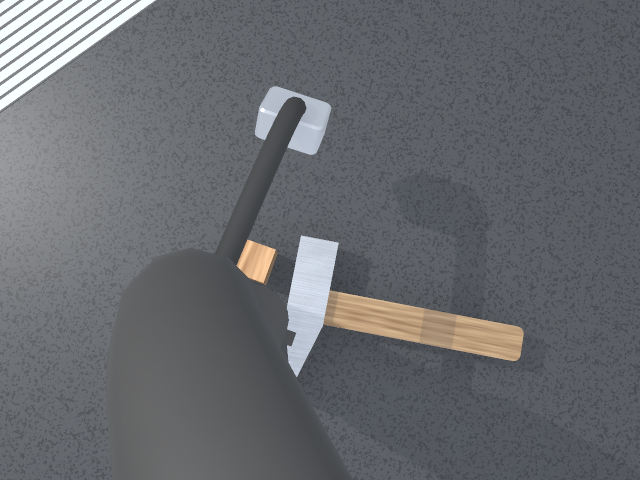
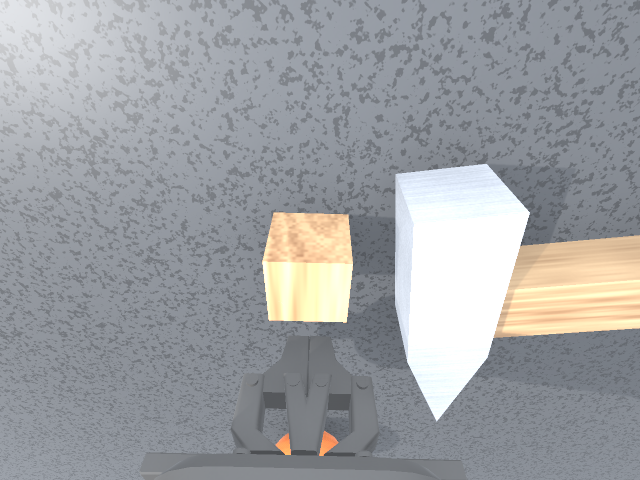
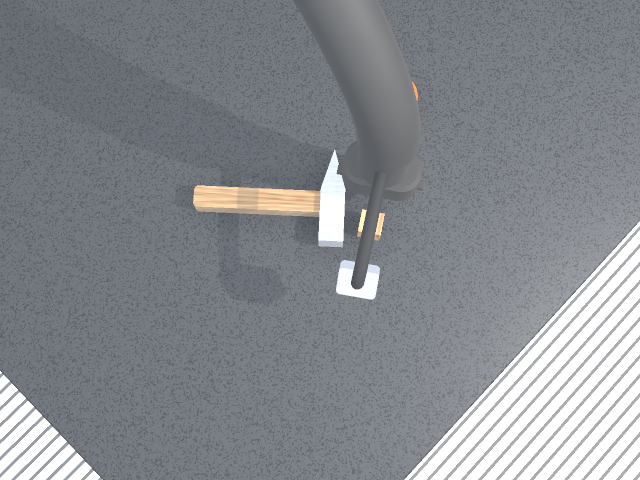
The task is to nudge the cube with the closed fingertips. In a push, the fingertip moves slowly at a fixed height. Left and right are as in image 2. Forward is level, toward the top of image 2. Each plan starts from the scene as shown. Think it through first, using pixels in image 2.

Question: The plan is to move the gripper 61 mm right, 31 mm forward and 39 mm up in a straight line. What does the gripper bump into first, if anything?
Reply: Path of the gripper's tip: [309, 344] to [518, 401]
Height above the table: 14 mm to 54 mm
Nothing is in the way.
Answer: Nothing

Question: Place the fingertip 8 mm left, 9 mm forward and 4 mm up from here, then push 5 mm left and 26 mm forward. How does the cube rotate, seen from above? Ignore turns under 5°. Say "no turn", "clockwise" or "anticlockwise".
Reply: Center of mass: [309, 266]
Path: [289, 339] to [270, 294]
Looking along the push, its line passes 15 mm left of the center of mass.
Pushing on the left turns it clockwise.
Answer: clockwise
